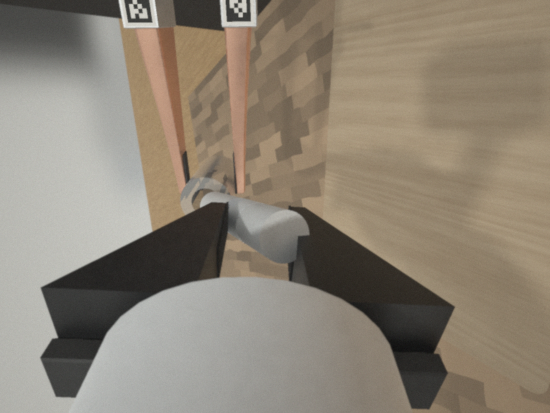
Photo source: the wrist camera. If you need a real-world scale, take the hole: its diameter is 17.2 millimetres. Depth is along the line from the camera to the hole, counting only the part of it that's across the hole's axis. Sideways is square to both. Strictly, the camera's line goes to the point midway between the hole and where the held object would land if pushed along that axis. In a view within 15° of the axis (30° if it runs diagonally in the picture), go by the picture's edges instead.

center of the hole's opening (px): (206, 202)
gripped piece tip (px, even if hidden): (214, 206)
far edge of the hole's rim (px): (200, 214)
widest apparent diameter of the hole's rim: 29 px
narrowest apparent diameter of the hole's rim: 27 px
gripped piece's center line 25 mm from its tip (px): (224, 210)
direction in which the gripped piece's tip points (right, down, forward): [-0.37, -0.09, 0.93]
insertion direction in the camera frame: [-0.02, -0.33, 0.94]
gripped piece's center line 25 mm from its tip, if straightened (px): (207, 222)
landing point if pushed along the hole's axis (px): (216, 201)
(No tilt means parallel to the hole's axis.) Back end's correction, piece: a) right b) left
b
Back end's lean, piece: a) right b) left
a
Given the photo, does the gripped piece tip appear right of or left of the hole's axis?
right
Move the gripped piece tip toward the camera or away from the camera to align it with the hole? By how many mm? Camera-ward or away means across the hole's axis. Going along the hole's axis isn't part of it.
away, 3.0 mm
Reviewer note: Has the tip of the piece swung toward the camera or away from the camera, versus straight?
The tip has swung 21.1° away from the camera.
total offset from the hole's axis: 6.0 mm
